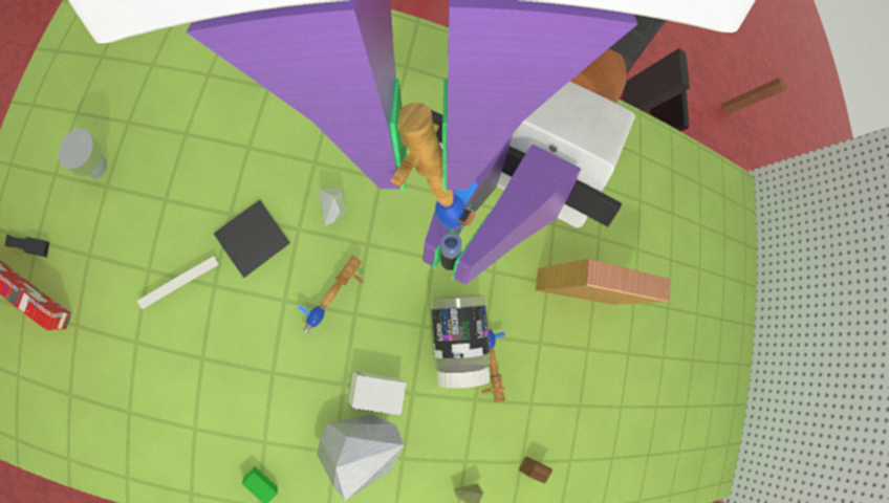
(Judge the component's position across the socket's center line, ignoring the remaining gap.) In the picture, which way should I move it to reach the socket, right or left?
left

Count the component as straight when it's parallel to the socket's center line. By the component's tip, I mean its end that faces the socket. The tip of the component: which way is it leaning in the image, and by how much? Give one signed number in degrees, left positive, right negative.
-11°

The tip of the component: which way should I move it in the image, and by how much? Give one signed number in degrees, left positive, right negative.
11°

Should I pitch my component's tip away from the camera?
No.

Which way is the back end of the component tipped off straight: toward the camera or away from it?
The back end is tipped toward the camera.
